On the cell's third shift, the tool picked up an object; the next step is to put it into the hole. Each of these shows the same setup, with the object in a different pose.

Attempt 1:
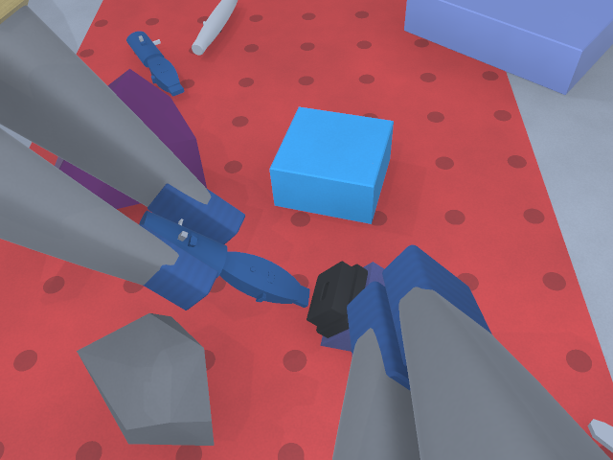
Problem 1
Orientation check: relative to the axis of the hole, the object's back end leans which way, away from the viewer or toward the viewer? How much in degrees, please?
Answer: 5° toward
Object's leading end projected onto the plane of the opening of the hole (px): (312, 301)

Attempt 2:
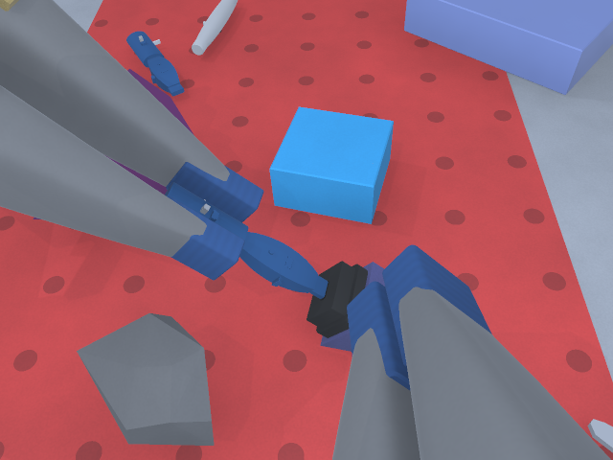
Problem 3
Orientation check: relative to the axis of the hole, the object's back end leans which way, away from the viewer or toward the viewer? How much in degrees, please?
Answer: 0°
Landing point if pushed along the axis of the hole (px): (324, 290)

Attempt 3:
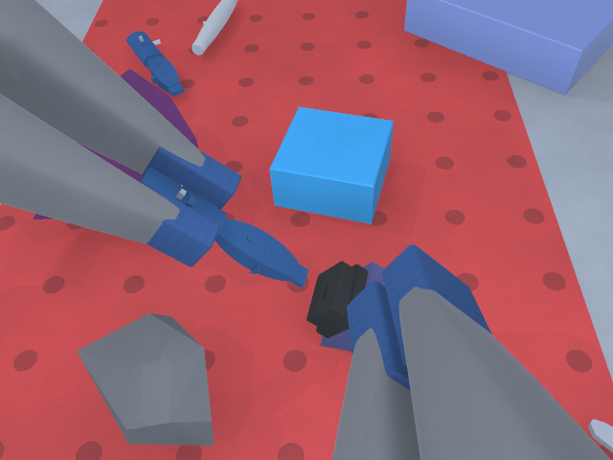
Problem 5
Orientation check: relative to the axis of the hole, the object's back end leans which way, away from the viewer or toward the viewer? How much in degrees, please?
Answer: 0°
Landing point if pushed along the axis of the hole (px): (324, 290)

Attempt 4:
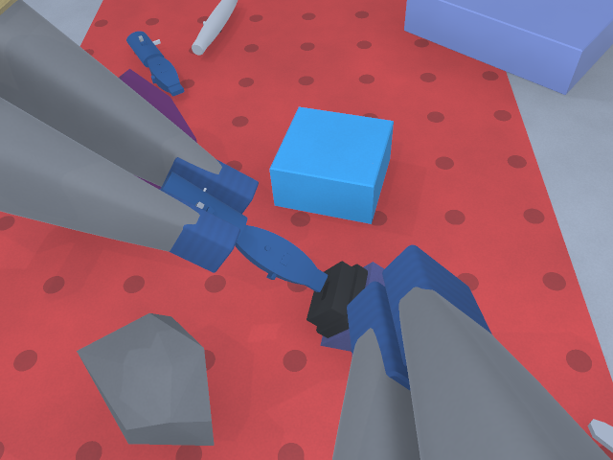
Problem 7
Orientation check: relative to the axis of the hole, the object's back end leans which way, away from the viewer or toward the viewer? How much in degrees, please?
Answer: 0°
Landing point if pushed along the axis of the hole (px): (328, 287)

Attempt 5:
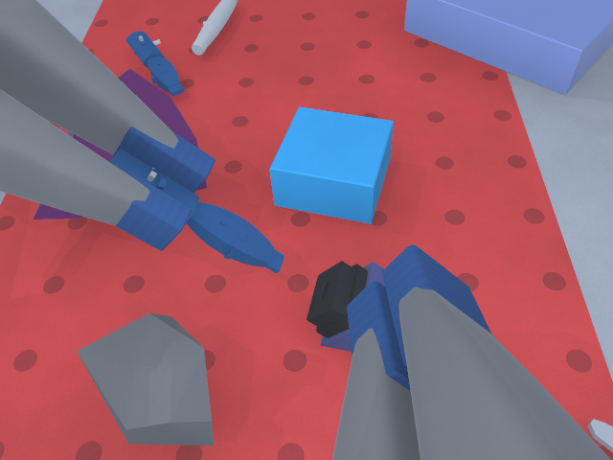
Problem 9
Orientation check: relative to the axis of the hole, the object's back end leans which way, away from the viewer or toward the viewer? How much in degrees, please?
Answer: 0°
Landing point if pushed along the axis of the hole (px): (324, 290)

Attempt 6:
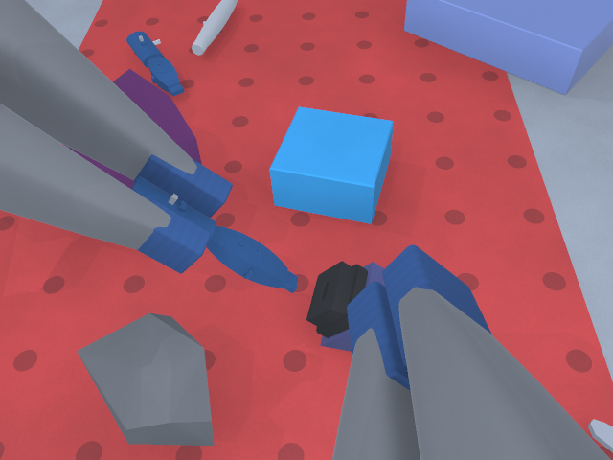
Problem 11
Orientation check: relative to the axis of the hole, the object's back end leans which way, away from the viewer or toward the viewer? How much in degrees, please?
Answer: 0°
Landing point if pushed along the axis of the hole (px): (317, 297)

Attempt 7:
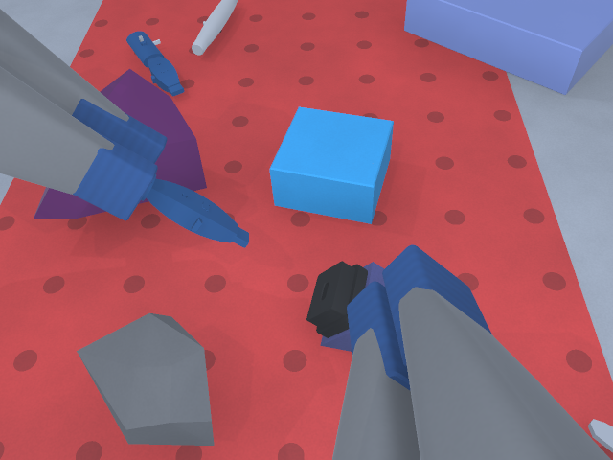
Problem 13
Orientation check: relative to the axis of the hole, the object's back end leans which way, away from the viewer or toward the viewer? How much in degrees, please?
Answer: 2° toward
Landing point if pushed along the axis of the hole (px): (328, 288)

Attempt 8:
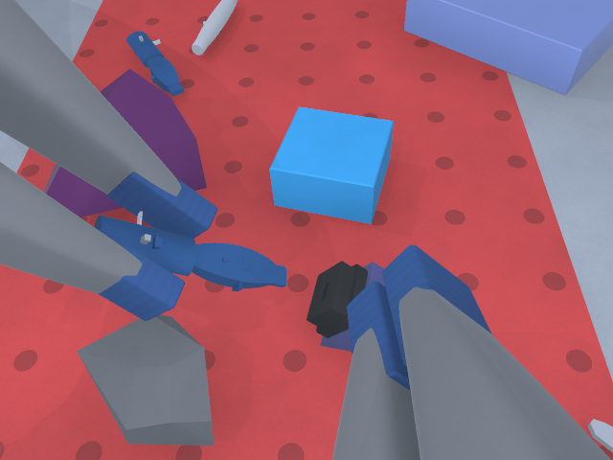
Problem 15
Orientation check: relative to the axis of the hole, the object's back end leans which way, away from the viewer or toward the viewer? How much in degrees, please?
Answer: 15° toward
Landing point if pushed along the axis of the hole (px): (321, 299)
